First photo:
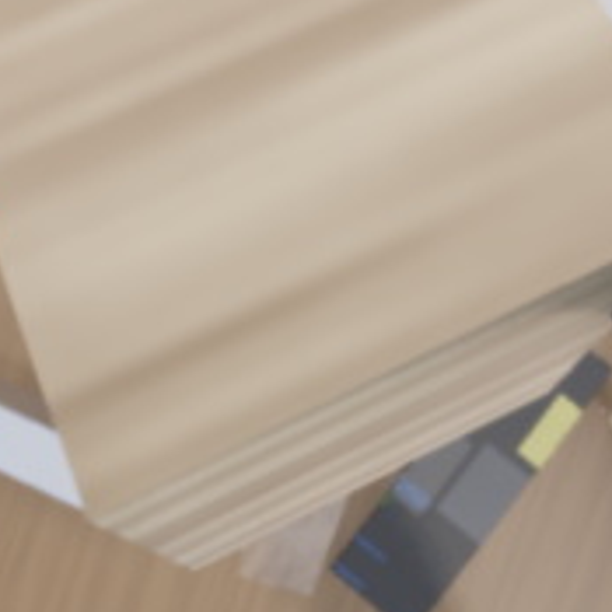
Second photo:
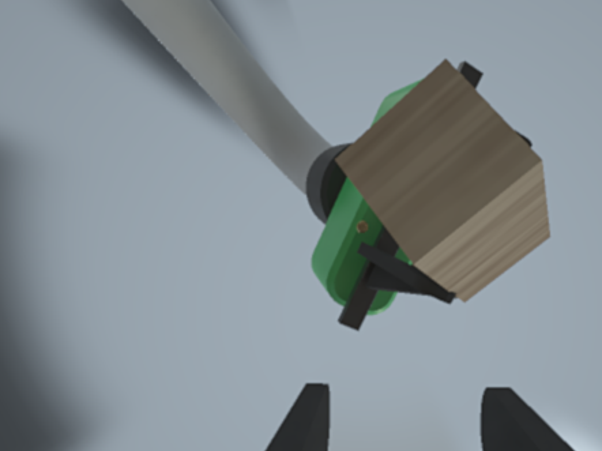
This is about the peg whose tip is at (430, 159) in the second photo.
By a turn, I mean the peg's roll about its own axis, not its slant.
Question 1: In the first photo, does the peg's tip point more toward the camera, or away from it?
away
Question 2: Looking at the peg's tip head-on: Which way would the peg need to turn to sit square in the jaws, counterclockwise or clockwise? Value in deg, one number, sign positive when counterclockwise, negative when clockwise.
25
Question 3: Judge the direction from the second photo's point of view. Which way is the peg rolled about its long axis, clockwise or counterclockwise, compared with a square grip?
clockwise
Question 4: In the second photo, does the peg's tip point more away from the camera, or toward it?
toward
